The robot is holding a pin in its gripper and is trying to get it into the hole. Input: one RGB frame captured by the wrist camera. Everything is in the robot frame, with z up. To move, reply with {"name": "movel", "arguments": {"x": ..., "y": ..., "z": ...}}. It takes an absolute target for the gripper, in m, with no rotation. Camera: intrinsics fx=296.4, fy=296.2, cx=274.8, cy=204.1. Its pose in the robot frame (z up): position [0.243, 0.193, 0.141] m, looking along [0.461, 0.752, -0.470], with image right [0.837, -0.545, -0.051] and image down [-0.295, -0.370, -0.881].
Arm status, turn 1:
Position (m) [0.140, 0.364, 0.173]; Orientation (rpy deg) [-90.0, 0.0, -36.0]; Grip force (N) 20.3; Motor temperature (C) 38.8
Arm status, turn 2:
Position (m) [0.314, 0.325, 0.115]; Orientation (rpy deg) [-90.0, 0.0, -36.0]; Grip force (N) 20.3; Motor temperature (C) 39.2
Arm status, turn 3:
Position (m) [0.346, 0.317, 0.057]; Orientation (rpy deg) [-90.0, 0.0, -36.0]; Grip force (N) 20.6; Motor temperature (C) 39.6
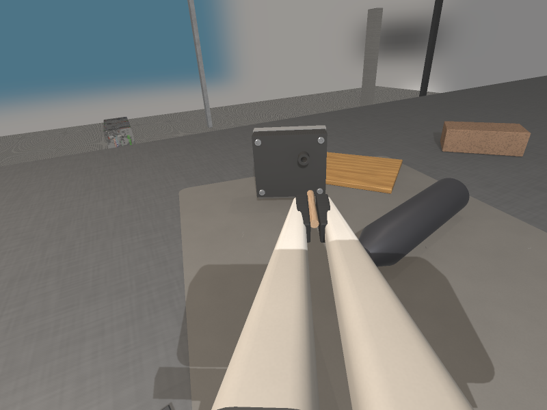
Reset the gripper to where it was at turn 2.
{"name": "movel", "arguments": {"x": 0.314, "y": 0.325, "z": 0.115}}
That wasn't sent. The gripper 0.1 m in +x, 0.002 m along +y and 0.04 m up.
{"name": "movel", "arguments": {"x": 0.446, "y": 0.319, "z": 0.097}}
